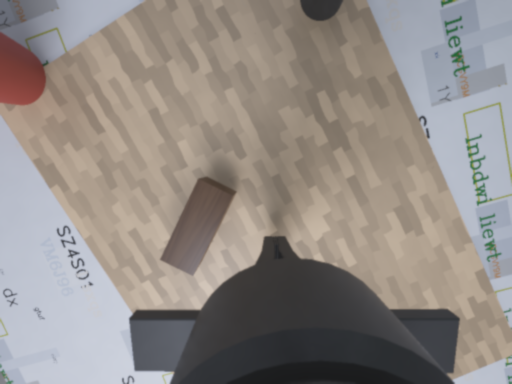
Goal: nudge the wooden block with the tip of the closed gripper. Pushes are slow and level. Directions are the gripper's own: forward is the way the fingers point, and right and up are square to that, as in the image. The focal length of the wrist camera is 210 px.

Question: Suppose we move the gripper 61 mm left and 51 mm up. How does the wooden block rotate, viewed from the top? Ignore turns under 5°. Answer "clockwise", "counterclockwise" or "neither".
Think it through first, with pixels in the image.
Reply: The push goes from [274, 248] to [196, 186].
In the image, it goes mostly left.
The center of mass is at [200, 224].
The push's line passes above the center of mass.
Pushing left, above the center of mass, turns it counterclockwise.
Answer: counterclockwise
